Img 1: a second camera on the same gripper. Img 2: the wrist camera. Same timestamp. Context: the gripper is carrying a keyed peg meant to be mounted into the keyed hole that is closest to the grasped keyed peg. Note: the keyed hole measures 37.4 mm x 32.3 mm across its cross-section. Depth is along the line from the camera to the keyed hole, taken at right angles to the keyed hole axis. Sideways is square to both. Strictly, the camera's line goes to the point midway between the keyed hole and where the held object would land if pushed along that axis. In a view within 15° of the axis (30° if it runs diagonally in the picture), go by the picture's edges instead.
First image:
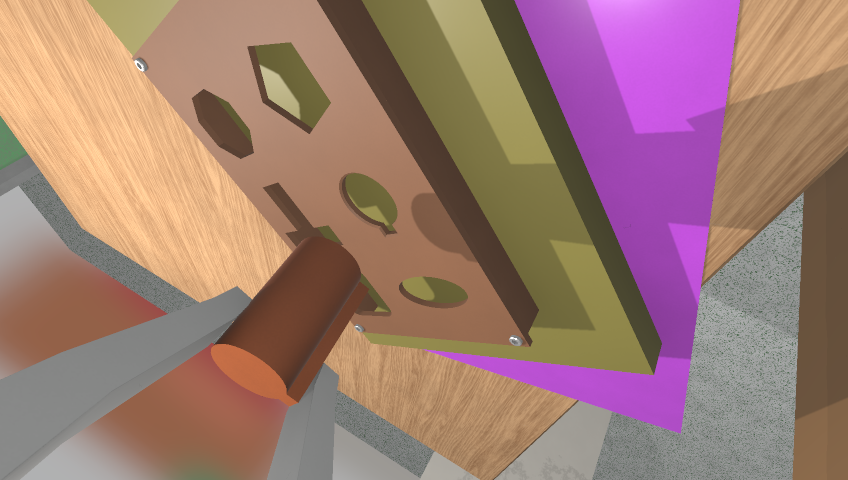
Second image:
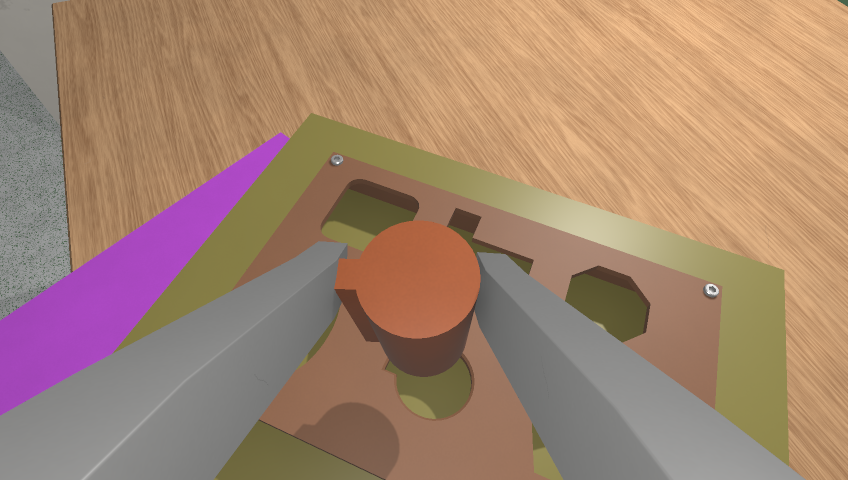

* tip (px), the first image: (329, 263)
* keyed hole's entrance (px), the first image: (368, 202)
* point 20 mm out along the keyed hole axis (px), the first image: (343, 228)
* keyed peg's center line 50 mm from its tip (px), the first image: (264, 351)
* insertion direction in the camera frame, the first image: [0.49, -0.65, 0.58]
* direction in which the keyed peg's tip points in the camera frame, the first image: [0.36, -0.63, 0.69]
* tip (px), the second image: (423, 332)
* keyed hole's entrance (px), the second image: (434, 378)
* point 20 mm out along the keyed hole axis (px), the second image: (437, 362)
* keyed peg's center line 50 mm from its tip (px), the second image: (419, 288)
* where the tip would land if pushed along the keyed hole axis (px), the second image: (420, 364)
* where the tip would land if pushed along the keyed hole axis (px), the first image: (372, 215)
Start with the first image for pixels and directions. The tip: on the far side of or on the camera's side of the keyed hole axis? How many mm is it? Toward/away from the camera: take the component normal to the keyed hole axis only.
far side, 6.0 mm
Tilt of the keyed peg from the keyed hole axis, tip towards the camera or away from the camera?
away
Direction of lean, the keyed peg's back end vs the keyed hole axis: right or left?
right
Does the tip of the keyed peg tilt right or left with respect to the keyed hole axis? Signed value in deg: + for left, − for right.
4
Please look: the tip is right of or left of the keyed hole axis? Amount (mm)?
right, 5.9 mm
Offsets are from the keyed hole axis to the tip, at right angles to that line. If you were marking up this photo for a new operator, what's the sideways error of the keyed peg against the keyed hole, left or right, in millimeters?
Right, 5.9 mm
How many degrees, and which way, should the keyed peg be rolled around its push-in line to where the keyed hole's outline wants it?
20° clockwise.
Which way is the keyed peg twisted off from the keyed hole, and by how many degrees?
Counterclockwise, 20°
